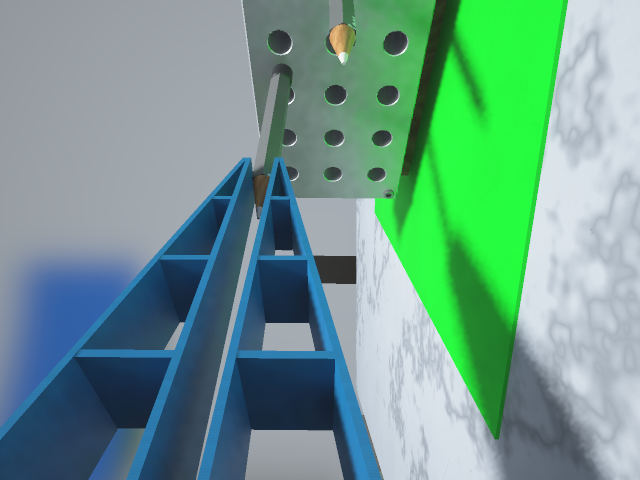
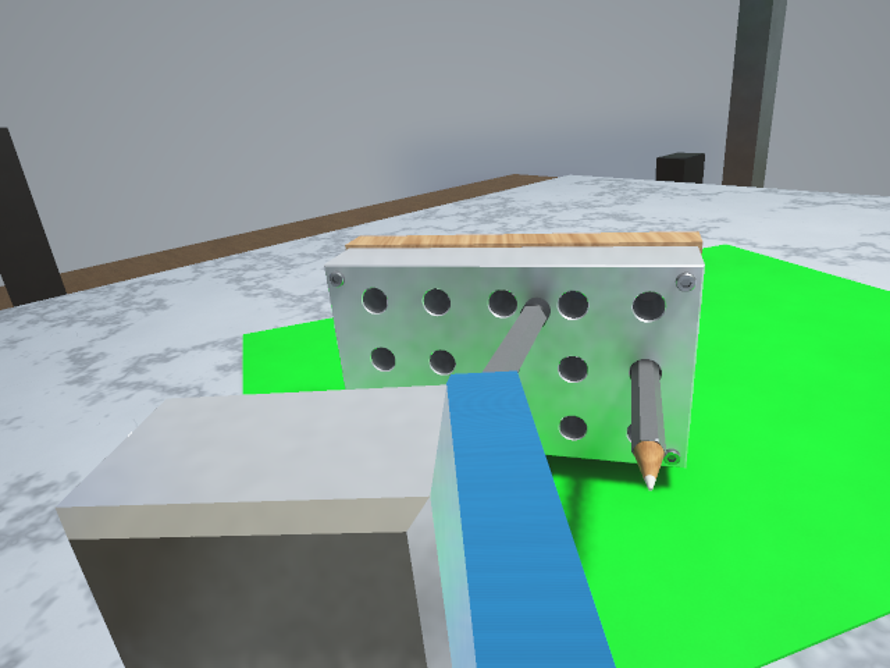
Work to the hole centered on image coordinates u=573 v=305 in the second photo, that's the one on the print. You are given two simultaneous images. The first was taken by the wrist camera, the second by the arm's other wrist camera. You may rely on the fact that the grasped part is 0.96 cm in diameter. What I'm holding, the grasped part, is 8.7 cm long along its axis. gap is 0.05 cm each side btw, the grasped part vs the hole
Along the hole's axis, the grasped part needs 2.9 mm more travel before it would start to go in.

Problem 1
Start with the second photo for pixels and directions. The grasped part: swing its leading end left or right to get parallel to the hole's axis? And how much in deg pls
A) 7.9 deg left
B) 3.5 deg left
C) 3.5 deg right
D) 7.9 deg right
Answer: B

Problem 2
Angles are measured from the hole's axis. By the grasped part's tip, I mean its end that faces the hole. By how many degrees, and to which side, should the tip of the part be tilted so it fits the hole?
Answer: 3.5° to the left

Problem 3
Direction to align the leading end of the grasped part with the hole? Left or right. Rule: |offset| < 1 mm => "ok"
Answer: right

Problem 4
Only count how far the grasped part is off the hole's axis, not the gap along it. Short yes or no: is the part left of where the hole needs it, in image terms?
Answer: Yes
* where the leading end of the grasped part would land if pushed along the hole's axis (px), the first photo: (283, 68)
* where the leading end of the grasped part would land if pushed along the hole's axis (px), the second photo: (538, 306)
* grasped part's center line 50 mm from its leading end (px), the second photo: (503, 367)

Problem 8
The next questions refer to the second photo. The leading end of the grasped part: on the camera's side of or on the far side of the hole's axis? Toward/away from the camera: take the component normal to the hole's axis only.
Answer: far side

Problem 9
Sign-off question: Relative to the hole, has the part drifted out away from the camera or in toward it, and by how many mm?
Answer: Out away from the camera, 4.2 mm
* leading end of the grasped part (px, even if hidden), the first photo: (282, 72)
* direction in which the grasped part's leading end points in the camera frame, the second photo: [0.33, -0.37, 0.87]
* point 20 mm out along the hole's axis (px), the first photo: (276, 65)
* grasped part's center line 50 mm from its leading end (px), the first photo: (270, 144)
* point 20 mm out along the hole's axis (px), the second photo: (567, 326)
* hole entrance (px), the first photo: (279, 42)
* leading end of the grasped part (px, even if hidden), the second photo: (537, 309)
